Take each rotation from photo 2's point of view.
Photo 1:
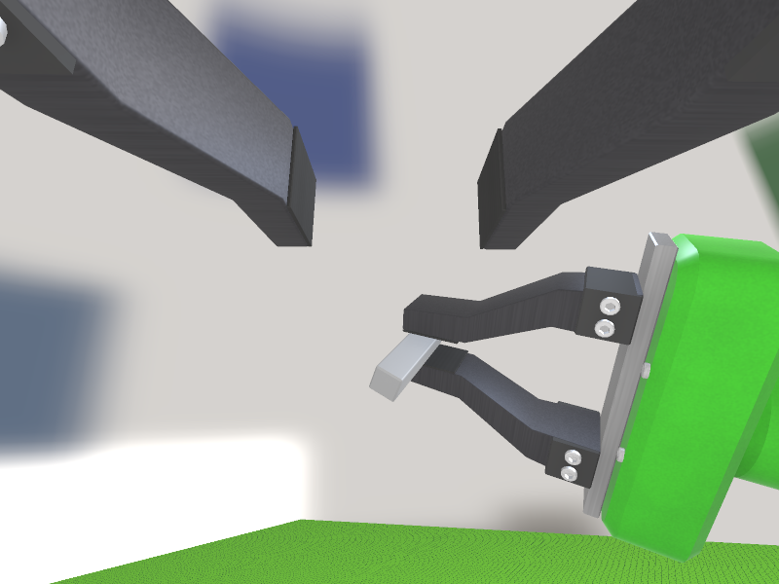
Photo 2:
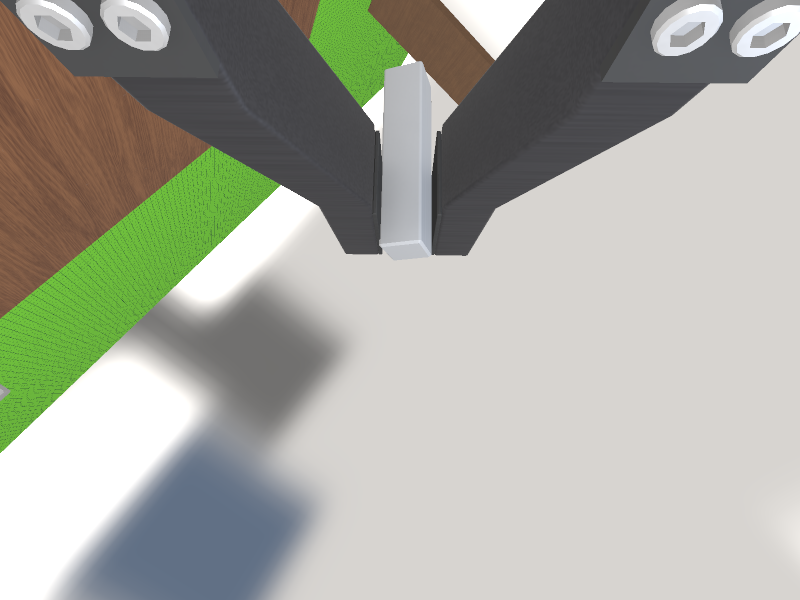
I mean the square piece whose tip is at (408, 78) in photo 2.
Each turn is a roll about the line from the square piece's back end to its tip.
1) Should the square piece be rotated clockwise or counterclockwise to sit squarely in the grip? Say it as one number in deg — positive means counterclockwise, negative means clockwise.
-18
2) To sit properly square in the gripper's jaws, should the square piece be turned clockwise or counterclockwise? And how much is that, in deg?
18 degrees clockwise
